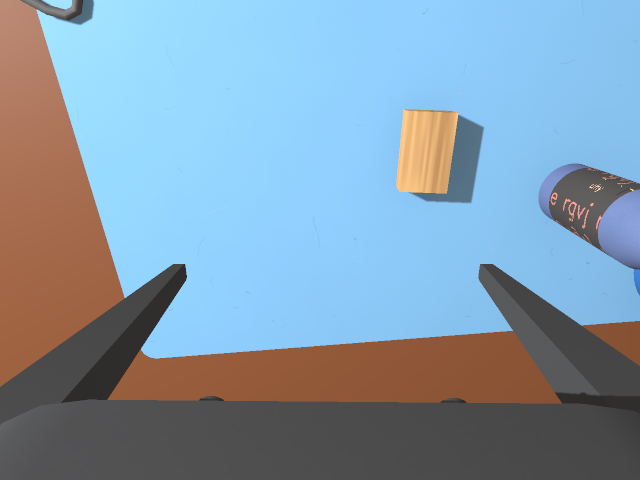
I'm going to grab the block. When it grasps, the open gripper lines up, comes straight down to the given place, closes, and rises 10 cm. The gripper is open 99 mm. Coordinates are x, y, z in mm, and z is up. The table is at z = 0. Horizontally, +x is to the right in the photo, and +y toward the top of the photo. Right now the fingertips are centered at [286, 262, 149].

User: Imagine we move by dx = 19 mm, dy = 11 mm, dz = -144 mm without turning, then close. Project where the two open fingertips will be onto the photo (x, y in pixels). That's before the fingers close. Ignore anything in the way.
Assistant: [284, 162] and [438, 161]

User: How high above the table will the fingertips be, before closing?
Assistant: 5 mm

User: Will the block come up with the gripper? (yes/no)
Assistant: no
